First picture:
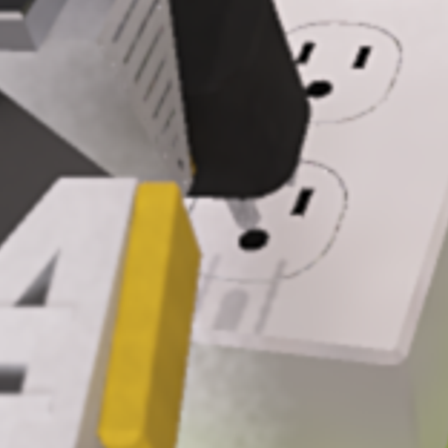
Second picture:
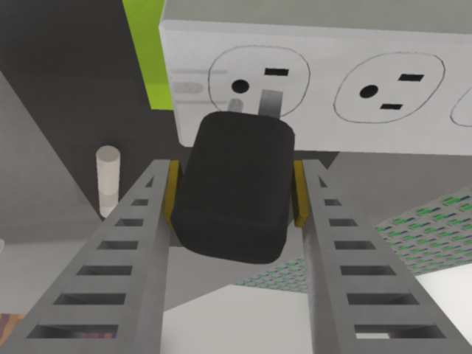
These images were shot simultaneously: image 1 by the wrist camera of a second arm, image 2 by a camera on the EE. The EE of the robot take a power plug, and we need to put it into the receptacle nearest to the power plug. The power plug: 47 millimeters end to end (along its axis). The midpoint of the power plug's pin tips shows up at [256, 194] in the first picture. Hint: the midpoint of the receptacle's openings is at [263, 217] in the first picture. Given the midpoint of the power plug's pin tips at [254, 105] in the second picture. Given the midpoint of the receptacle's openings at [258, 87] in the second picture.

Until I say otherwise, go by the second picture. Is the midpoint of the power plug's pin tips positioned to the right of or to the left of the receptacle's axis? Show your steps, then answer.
Leading end at [254, 105], receptacle at [258, 87]
Gap along the axis ≈ 7.6 mm
Pushed straight in, it lands at [253, 88]
Its miss has a component of 4.2 px to the left
Scale that way ≈ 3.02 px/mm
Offset = 4.2 / 3.02 = 1.4 mm
=> Left

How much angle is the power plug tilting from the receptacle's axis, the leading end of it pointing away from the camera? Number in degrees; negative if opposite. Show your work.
Leading end at [254, 105]
30 mm back along its center line: [238, 184]
If it were straight, that would be at [258, 186]
The difference has a component of 1.6 px nearer to the camera
At about 1.9 px/mm, that's 1.6 / 1.9 = 0.8 mm
Its rear end leans asin(0.8 / 30) = 2° that way, so its leading end points further from the camera
=> +2

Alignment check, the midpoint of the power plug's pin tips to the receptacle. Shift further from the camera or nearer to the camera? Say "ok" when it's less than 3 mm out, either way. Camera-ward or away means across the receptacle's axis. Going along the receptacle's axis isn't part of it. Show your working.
The second picture: leading end at [254, 105], receptacle at [258, 87]
The first picture: leading end at [256, 194], receptacle at [263, 217]
Let g be the gap along the axis, d the offset away from the second picture's camera, and s the offset to the right in the second picture
s ≈ -1.4 mm
In the second picture it looks 5.3 mm out along the axis: 0.66 g + 0.75 d + 0.01 s = 5.3
In the first picture it looks 4.5 mm out along the axis: 0.72 g - 0.25 d + 0.65 s = 4.5
Solving: g = 7.6 mm, d = 0.4 mm
=> ok

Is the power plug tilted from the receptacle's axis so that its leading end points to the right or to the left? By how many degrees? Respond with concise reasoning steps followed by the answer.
Leading end at [254, 105]
30 mm back along its center line: [238, 184]
If it were straight, that would be at [258, 186]
The difference has a component of 19.1 px to the left
At about 3.76 px/mm, that's 19.1 / 3.76 = 5.1 mm
Its rear end leans asin(5.1 / 30) = 10° that way, so its leading end points to the right
=> Right, 10 degrees

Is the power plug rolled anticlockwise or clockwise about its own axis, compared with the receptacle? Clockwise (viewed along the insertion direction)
Anticlockwise
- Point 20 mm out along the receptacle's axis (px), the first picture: [241, 140]
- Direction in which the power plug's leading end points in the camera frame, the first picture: [0.11, 0.53, 0.84]
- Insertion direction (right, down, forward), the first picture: [0.08, 0.67, 0.74]
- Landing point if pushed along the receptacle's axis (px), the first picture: [264, 222]

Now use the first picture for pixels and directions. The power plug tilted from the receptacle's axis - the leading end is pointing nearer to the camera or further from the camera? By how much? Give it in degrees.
Further, 9 degrees
